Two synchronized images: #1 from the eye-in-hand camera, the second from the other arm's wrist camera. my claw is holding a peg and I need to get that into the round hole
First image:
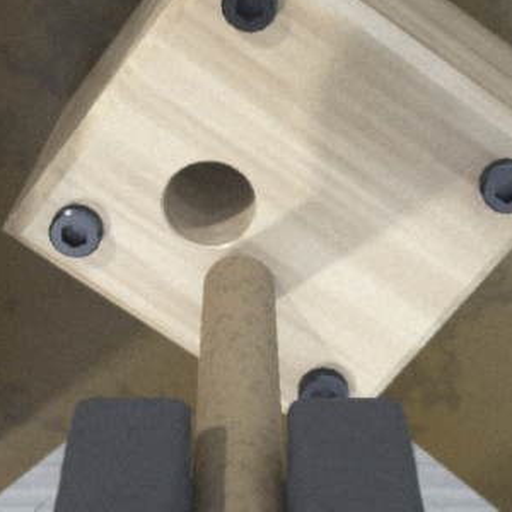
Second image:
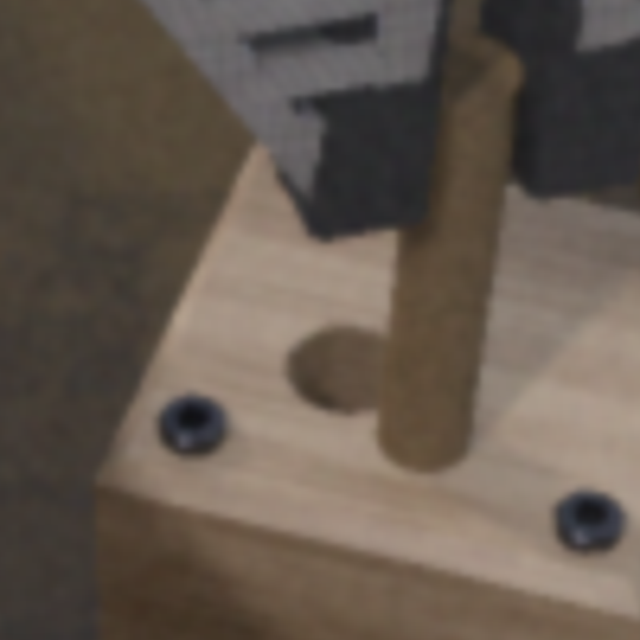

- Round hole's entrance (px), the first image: [209, 205]
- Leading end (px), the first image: [238, 286]
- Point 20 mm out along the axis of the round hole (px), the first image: [191, 326]
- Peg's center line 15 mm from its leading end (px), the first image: [238, 387]
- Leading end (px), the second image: [423, 437]
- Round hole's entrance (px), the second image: [348, 368]
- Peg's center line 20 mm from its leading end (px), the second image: [448, 235]
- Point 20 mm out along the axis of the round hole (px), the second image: [355, 163]
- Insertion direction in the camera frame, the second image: [-0.04, 0.65, 0.76]
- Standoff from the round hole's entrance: 0.3 mm
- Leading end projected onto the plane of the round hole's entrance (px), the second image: [423, 440]
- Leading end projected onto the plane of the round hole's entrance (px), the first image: [239, 285]
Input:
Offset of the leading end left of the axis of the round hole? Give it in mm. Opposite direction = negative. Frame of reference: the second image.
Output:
-5.6
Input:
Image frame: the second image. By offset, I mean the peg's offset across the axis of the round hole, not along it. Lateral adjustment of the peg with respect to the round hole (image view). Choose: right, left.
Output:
Left
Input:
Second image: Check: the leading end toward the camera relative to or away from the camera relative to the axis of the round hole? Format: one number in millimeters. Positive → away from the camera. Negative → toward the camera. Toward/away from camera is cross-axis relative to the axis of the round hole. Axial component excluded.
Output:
-6.7
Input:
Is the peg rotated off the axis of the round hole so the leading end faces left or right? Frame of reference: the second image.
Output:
Left
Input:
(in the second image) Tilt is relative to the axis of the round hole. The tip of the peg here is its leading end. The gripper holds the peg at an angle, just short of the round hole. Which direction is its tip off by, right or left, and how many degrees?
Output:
Left, 3 degrees
